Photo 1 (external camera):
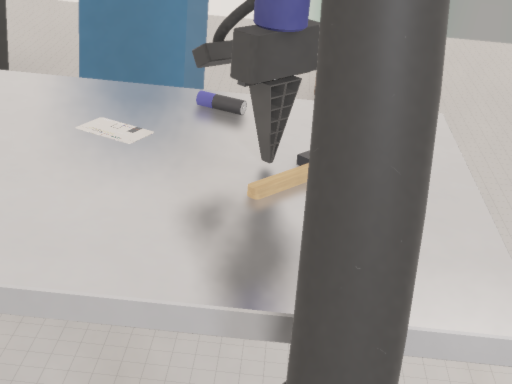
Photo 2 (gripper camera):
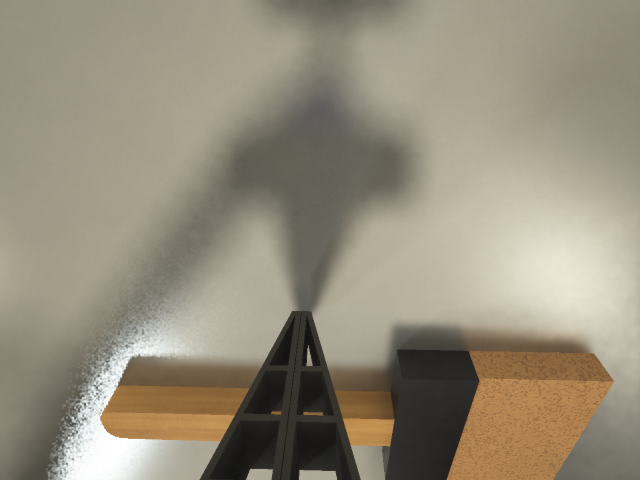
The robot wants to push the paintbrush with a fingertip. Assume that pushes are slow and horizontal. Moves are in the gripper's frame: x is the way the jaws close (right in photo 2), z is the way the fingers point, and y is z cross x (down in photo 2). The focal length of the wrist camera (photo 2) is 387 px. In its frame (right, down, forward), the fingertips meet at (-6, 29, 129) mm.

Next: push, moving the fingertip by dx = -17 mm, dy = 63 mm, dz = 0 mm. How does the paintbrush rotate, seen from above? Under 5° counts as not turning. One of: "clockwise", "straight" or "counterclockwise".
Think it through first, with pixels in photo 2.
The push goes from (302, 325) to (267, 432).
In photo 2, it goes mostly down.
The center of mass is at (400, 419).
The push's line passes left of the center of mass.
Pushing down, left of the center of mass, turns it counterclockwise.
Answer: counterclockwise
